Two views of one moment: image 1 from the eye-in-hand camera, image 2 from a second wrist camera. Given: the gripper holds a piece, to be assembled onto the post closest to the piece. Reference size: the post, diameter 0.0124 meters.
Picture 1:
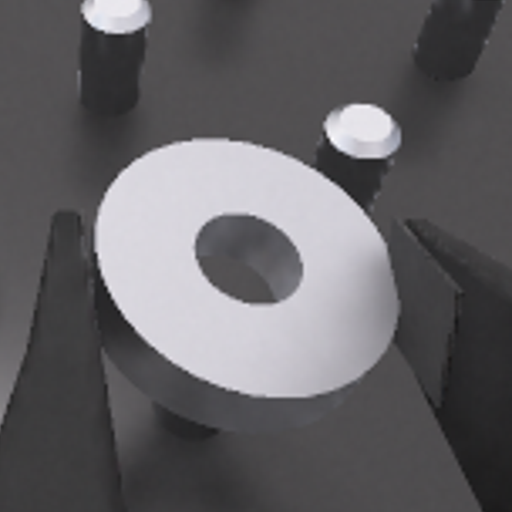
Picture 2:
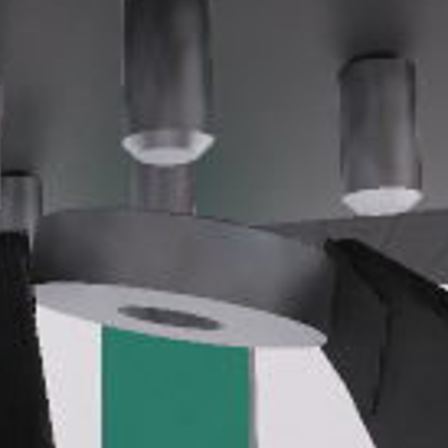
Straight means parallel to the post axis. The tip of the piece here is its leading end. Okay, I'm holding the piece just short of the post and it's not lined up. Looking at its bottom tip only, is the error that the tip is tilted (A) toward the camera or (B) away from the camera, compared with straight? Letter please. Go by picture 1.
A
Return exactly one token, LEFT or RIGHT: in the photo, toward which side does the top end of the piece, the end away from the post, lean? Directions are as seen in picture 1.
RIGHT
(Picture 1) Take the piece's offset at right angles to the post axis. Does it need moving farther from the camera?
Yes.
